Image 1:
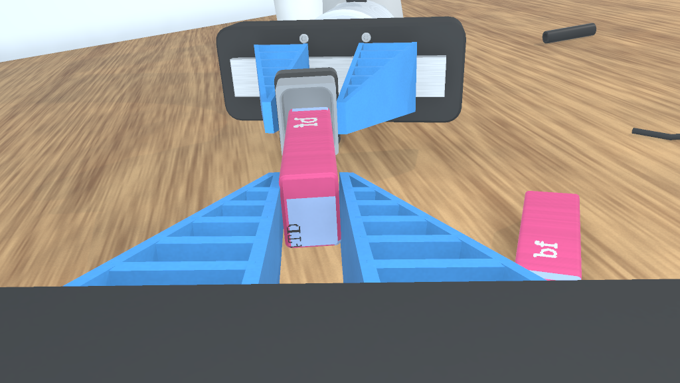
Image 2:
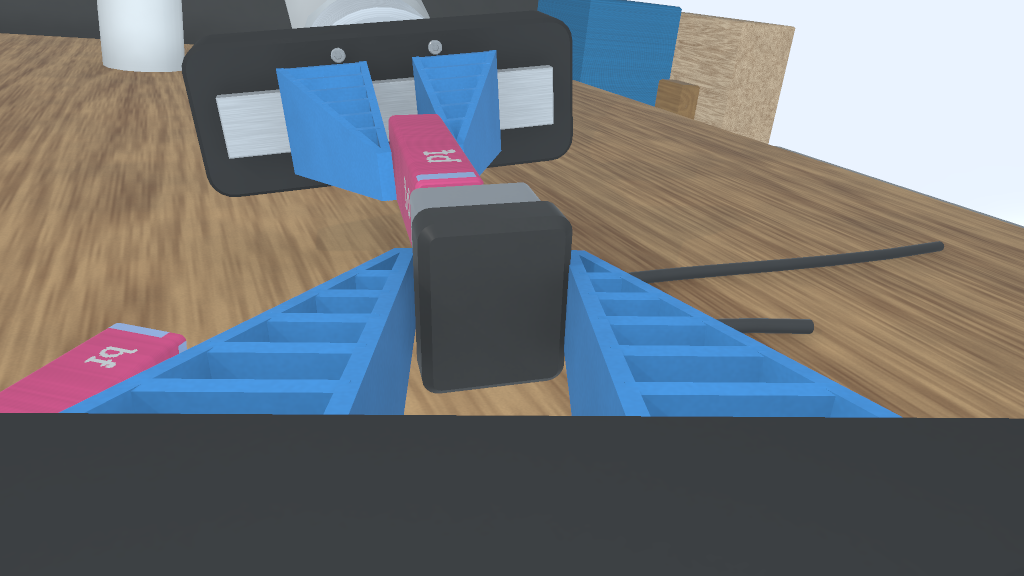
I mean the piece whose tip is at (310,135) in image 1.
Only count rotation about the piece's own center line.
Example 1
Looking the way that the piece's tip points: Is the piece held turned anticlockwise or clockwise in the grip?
anticlockwise
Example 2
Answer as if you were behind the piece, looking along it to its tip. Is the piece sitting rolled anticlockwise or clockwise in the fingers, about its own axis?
anticlockwise
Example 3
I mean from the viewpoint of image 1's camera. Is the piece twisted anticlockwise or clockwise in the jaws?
anticlockwise
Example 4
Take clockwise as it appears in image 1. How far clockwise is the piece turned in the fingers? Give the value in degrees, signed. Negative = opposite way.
-4
